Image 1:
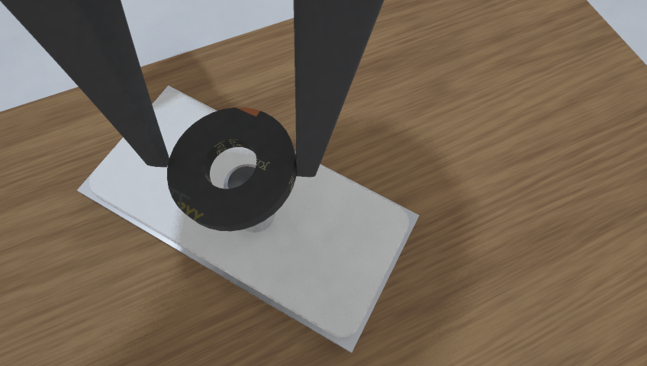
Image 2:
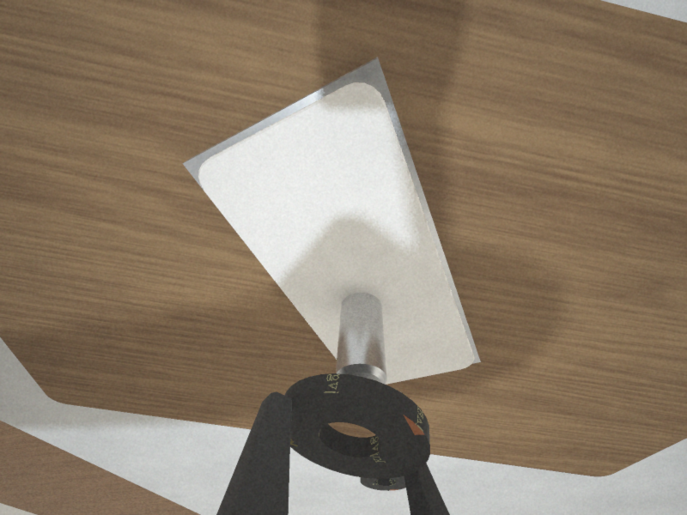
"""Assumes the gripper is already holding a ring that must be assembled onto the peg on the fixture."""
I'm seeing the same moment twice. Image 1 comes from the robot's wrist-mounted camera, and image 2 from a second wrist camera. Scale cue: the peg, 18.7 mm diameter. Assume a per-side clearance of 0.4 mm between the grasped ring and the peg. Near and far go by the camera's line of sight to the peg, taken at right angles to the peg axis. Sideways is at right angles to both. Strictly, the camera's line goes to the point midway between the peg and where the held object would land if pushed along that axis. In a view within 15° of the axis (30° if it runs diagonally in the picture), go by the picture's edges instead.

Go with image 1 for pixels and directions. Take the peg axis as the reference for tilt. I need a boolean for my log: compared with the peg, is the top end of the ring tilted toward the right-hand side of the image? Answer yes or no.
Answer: no
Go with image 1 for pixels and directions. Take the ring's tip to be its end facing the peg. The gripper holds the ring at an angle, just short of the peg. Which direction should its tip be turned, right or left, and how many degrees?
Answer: Left, 9 degrees
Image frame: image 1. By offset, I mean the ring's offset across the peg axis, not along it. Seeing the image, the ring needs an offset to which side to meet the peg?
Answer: The right
